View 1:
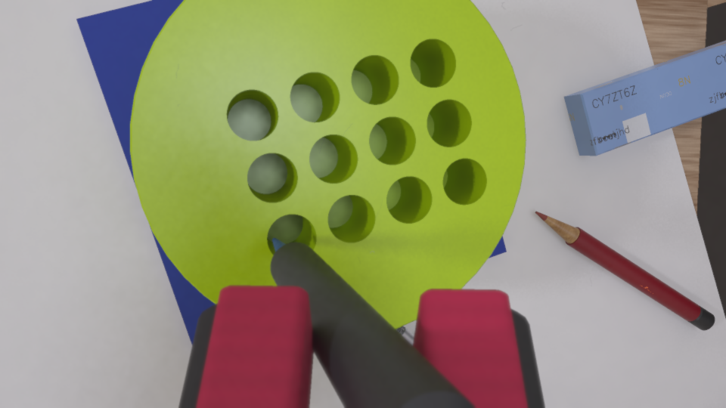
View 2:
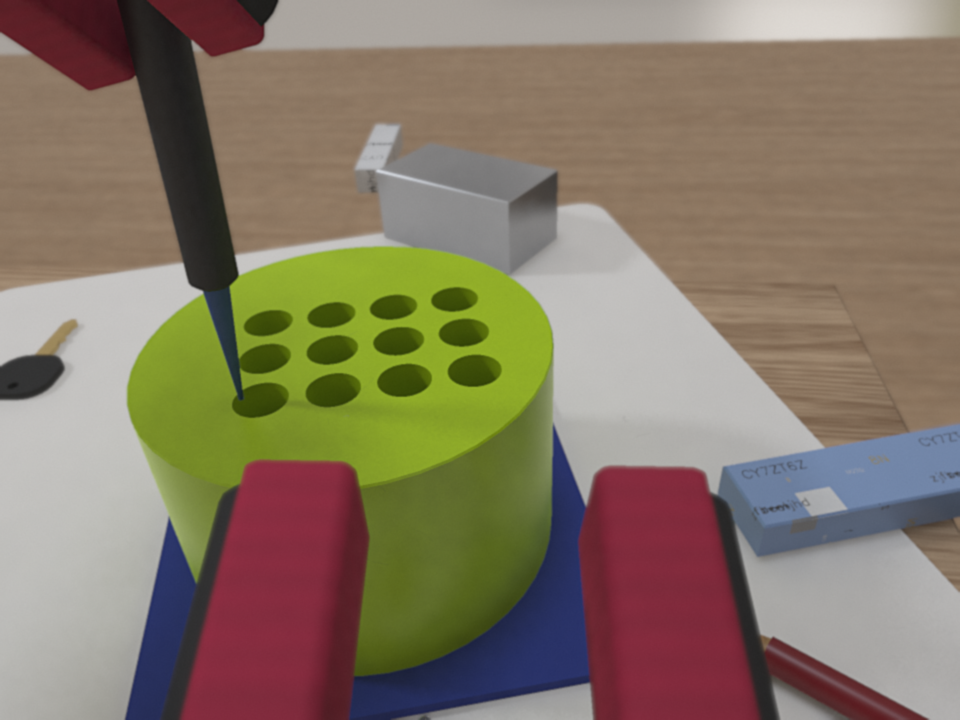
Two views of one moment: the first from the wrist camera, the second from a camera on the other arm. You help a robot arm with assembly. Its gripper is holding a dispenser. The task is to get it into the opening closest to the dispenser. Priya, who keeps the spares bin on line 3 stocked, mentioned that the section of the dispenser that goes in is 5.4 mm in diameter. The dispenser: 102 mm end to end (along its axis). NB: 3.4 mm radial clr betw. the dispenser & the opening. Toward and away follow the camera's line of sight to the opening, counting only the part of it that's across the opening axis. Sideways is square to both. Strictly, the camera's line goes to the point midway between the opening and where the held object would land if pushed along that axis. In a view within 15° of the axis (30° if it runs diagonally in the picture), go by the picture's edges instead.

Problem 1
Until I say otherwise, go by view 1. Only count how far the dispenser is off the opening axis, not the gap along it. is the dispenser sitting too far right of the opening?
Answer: no
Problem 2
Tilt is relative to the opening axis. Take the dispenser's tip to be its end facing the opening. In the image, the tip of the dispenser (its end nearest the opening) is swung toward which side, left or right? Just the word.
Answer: left
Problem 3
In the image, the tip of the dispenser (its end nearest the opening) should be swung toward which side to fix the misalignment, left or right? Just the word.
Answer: right
